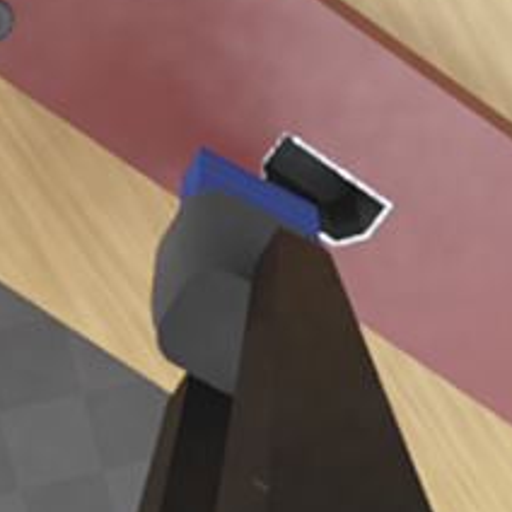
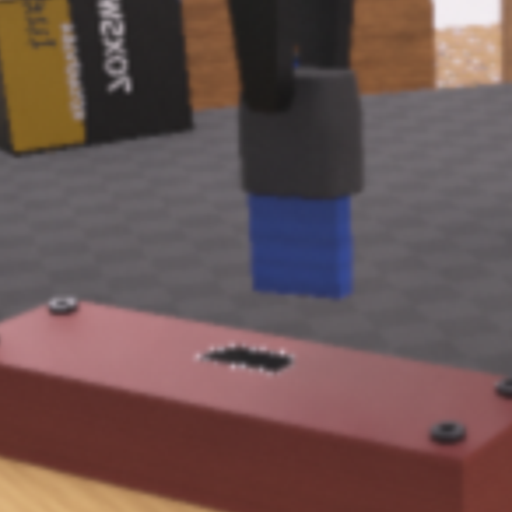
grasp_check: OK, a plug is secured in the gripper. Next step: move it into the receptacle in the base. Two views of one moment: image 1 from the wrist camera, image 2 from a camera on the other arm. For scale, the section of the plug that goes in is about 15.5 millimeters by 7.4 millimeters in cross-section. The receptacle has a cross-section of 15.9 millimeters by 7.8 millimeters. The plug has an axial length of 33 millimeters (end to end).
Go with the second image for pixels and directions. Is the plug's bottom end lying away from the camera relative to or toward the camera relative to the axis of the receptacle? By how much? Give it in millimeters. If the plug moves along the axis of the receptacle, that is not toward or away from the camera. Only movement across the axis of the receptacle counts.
3.6 mm toward

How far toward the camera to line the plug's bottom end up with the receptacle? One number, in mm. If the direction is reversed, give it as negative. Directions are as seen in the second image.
-3.6

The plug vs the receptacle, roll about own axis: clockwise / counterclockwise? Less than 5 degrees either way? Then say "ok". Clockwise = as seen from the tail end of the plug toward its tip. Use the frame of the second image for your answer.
counterclockwise

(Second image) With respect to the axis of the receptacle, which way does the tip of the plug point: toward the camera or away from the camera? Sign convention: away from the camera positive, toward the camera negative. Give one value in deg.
-4.8

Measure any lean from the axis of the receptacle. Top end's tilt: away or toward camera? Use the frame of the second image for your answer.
away

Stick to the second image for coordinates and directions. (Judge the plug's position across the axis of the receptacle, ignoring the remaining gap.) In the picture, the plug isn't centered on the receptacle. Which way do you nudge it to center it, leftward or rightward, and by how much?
Leftward, 9.8 mm

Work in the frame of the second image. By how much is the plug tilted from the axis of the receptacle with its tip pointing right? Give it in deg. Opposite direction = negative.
-1.9

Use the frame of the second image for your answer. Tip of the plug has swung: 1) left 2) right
1
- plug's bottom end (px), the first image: (242, 201)
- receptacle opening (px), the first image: (318, 194)
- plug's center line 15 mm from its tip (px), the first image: (243, 257)
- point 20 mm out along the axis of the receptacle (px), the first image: (334, 251)
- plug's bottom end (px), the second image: (307, 291)
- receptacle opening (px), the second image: (250, 358)
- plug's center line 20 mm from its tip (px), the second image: (302, 162)
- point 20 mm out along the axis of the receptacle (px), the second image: (239, 237)
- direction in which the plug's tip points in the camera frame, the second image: [0.00, 0.95, 0.33]
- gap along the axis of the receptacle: 11.7 mm
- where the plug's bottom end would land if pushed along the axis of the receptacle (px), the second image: (312, 361)
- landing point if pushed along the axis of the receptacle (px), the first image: (239, 170)
